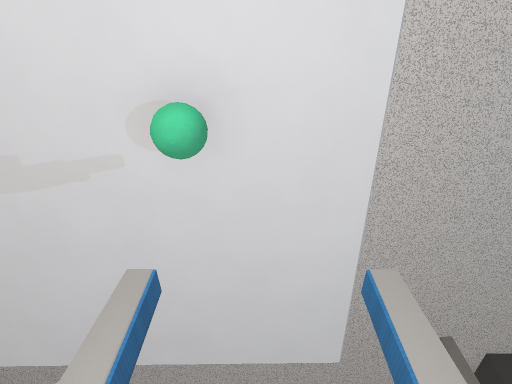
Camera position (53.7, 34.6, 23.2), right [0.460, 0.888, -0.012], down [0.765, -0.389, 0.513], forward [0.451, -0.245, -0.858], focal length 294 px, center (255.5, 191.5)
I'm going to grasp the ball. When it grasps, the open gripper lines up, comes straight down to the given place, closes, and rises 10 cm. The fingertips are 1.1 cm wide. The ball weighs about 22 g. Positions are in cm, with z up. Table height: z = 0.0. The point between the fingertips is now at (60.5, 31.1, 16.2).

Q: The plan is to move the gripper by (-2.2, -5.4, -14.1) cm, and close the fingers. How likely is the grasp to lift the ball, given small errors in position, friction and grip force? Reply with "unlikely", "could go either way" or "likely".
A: likely
